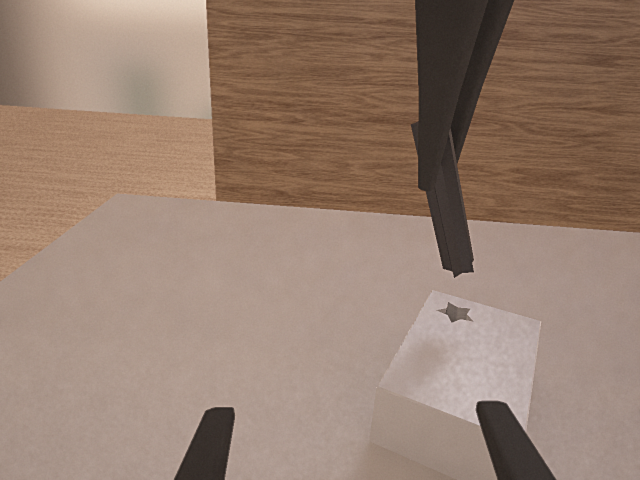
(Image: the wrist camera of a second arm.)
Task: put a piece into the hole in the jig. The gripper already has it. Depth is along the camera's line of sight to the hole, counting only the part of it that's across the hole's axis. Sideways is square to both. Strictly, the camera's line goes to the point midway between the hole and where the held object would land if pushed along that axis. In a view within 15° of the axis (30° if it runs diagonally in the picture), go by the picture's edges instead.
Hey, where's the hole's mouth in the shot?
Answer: (456, 312)

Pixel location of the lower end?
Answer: (459, 267)

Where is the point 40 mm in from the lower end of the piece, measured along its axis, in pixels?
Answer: (443, 186)

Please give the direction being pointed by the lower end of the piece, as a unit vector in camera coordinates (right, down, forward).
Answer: [0.31, 0.80, 0.51]

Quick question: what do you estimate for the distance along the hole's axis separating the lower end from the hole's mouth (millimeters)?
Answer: 25.4 mm

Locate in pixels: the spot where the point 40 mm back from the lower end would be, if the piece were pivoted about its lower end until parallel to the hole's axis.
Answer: (478, 177)

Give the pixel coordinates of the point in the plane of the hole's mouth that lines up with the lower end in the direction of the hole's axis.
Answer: (449, 316)

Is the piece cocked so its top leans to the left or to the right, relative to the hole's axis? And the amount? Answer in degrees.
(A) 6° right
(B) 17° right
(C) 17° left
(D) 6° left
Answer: C

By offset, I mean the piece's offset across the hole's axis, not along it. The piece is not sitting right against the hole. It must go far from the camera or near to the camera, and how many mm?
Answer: Far from the camera, by 4.2 mm.

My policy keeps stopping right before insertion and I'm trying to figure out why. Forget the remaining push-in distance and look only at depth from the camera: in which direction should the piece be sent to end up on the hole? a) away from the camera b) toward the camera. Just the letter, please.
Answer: a

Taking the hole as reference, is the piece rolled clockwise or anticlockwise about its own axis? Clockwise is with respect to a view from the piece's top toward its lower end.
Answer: Clockwise

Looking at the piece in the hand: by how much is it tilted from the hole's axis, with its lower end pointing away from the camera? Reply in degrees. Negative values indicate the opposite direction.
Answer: 13

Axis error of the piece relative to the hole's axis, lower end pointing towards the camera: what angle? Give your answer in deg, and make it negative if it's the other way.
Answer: -13
